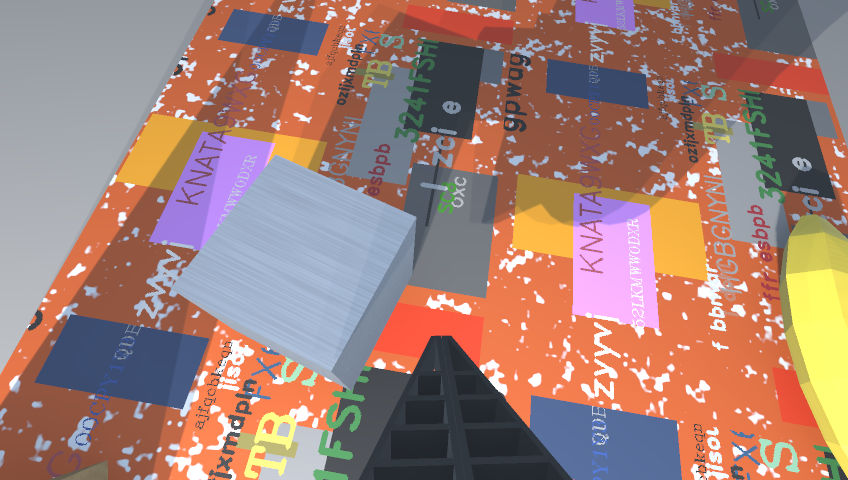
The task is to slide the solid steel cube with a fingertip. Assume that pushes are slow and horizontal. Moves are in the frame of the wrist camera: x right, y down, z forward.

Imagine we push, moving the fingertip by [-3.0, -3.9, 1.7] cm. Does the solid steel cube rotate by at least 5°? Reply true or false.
true

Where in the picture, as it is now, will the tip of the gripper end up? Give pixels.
[355, 230]

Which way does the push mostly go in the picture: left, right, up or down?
up

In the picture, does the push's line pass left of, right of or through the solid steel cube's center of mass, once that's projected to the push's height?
Right of it

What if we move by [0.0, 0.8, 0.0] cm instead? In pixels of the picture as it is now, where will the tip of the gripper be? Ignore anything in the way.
[441, 376]

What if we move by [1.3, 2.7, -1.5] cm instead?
[488, 460]

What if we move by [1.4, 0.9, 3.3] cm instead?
[472, 352]
